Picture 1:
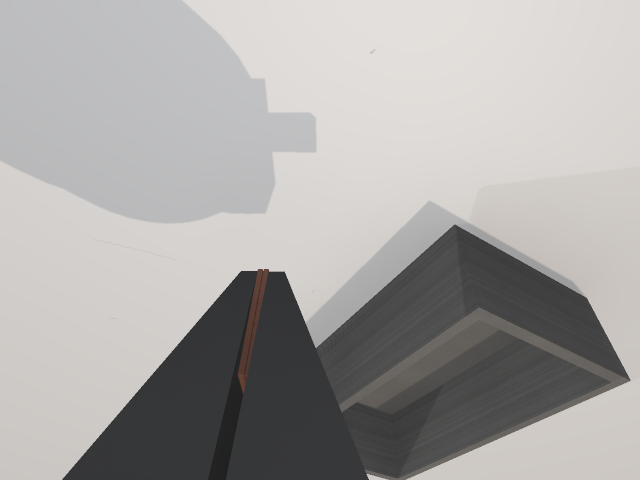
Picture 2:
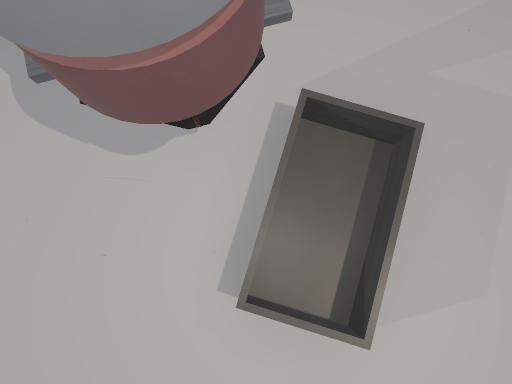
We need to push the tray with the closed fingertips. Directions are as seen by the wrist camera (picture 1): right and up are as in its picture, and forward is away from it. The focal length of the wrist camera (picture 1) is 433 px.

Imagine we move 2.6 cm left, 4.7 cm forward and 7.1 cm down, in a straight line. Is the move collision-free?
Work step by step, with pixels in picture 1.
Path of the gripper's tip: (265, 285) to (215, 453)
Height above the table: 3.0 cm to 4.5 cm
Nothing is in the way.
Answer: Yes

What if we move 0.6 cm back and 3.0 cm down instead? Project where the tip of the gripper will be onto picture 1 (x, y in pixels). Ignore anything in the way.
(263, 399)

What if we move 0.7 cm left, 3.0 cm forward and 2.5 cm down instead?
(256, 347)

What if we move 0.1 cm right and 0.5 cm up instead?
(270, 267)

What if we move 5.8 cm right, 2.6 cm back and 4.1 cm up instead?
(508, 118)

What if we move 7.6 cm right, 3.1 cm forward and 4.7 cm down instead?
(488, 408)
